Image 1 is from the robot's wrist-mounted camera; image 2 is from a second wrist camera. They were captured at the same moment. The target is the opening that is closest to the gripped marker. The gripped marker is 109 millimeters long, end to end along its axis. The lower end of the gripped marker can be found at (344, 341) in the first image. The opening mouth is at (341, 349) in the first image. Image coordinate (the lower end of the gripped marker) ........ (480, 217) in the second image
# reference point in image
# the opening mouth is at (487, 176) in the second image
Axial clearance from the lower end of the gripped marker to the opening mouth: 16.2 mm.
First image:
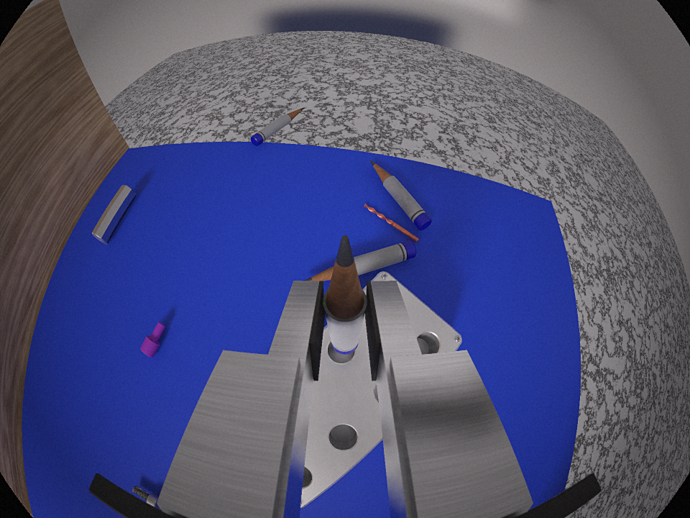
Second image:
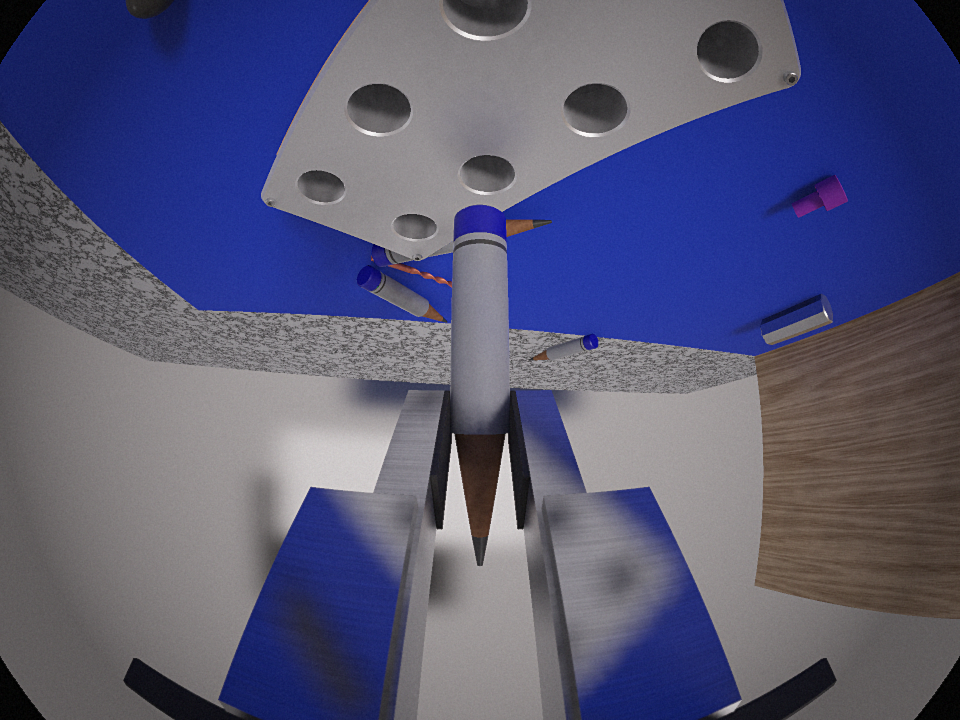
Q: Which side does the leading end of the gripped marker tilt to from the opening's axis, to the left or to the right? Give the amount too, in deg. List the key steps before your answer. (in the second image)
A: Leading end at (480, 217)
50 mm back along its center line: (480, 367)
If it were straight, that would be at (476, 364)
The difference has a component of 3.4 px to the right
At about 3.55 px/mm, that's 3.4 / 3.55 = 1.0 mm
Its tail end leans asin(1.0 / 50) = 1° that way, so its leading end points to the left
=> 1° left
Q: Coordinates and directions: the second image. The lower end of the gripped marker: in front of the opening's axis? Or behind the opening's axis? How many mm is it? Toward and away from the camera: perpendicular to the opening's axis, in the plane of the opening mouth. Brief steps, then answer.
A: Leading end at (480, 217), opening at (487, 176)
Gap along the axis ≈ 16.2 mm
Pushed straight in, it lands at (480, 182)
Its miss has a component of 6.4 px away from the viewer
Scale that way ≈ 1.9 px/mm
Offset = 6.4 / 1.9 = 3.4 mm
=> 3.4 mm behind
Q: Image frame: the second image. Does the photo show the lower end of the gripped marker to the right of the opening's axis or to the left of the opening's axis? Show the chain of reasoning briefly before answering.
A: Leading end at (480, 217), opening at (487, 176)
Gap along the axis ≈ 16.2 mm
Pushed straight in, it lands at (480, 182)
Its miss has a component of 6.5 px to the left
Scale that way ≈ 2.86 px/mm
Offset = 6.5 / 2.86 = 2.3 mm
=> left
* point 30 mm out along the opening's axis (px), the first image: (341, 344)
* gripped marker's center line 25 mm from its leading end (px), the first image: (344, 331)
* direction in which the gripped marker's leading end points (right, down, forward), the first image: [0.00, 0.53, 0.85]
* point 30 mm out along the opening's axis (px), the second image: (486, 246)
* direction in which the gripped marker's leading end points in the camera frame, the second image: [0.00, -0.99, 0.17]
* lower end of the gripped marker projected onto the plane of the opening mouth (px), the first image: (344, 345)
